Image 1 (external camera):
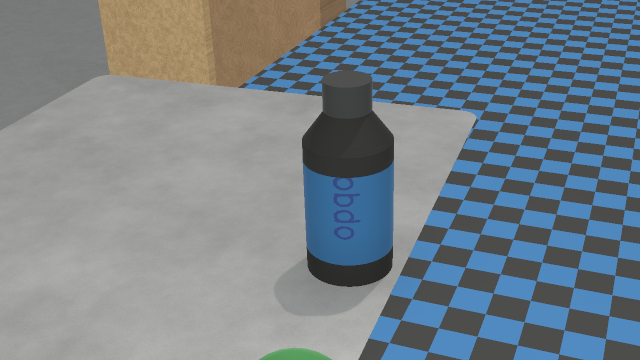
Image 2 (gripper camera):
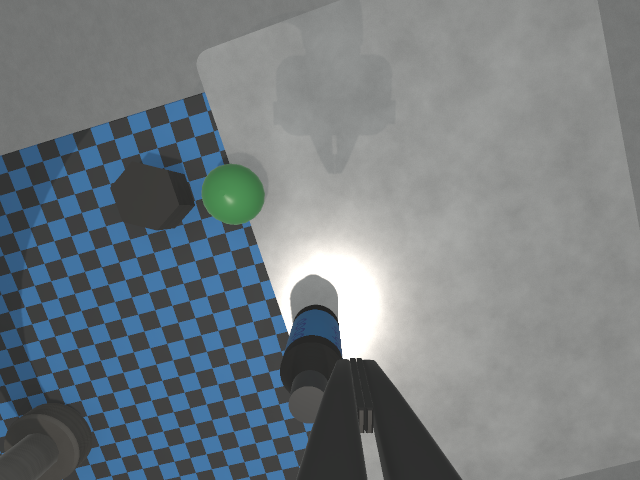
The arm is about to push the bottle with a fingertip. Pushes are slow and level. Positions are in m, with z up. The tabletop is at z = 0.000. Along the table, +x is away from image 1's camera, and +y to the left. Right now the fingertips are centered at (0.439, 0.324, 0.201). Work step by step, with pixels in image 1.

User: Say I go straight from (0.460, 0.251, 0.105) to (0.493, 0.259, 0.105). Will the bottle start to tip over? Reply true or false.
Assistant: Center of mass: (348, 190)
Path: (361, 125) to (345, 102)
The push is 0.105 m up, and the edge of the base is 0.026 m past the center of mass.
Tipping takes table friction over about 0.2, and most tables have more.
Answer: true
